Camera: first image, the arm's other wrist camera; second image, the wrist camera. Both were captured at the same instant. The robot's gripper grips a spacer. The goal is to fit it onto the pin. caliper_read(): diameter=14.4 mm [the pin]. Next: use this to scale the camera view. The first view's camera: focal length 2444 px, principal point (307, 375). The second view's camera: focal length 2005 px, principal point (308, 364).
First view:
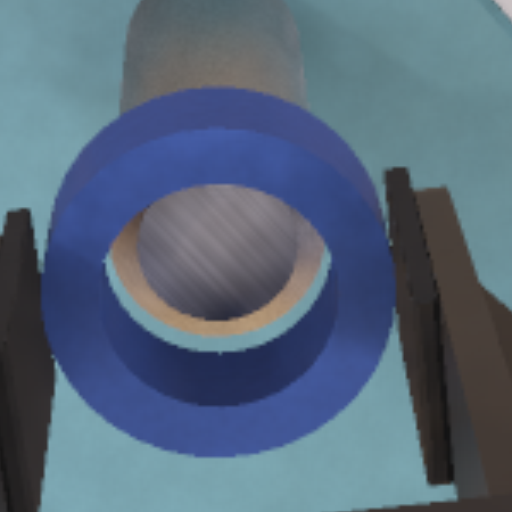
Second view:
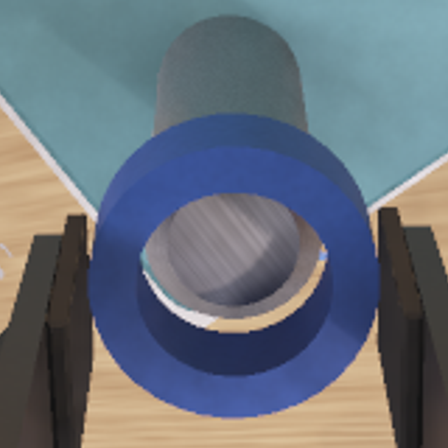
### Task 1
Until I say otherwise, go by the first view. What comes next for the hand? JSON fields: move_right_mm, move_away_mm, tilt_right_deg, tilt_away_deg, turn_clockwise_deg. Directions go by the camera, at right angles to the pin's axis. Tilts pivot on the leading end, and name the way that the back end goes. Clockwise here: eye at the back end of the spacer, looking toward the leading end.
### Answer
{"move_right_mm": 0.0, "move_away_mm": 0.0, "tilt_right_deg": 0, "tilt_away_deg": 0, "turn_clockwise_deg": 0}
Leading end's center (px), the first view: (217, 247)
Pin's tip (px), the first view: (217, 246)
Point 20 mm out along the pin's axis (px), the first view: (220, 370)
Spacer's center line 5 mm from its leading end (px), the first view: (218, 275)
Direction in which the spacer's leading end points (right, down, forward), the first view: [-0.04, -0.41, 0.91]
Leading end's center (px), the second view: (233, 245)
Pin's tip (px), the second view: (233, 245)
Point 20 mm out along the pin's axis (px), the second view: (236, 345)
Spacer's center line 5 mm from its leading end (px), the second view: (234, 268)
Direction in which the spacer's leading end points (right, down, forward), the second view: [-0.04, -0.41, 0.91]
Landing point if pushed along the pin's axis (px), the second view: (233, 245)
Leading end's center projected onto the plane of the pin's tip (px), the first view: (217, 246)
